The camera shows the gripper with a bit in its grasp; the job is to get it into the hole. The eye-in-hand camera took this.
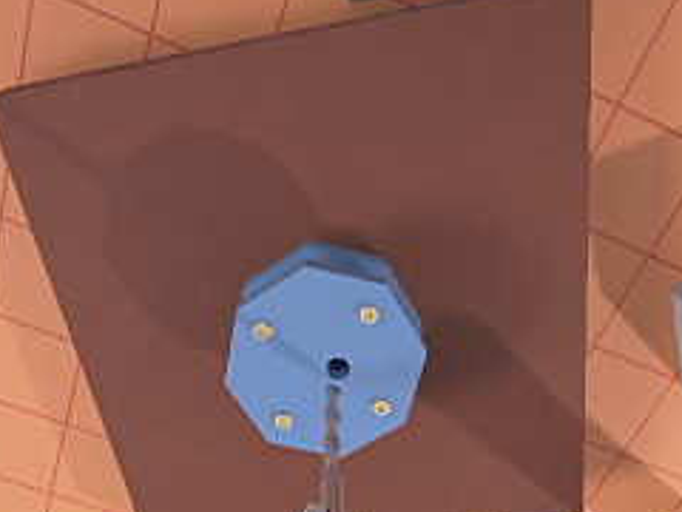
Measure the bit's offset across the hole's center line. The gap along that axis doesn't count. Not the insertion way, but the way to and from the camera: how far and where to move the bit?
4 mm closer to the camera

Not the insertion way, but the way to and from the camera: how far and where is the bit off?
4 mm too far from the camera

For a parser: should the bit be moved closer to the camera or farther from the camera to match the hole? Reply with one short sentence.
It should be moved closer to the camera.

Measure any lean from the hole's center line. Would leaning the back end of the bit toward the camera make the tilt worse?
No

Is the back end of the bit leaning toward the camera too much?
No

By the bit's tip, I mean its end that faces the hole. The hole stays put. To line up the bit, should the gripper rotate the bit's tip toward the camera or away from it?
Rotate the tip 8° away from the camera.
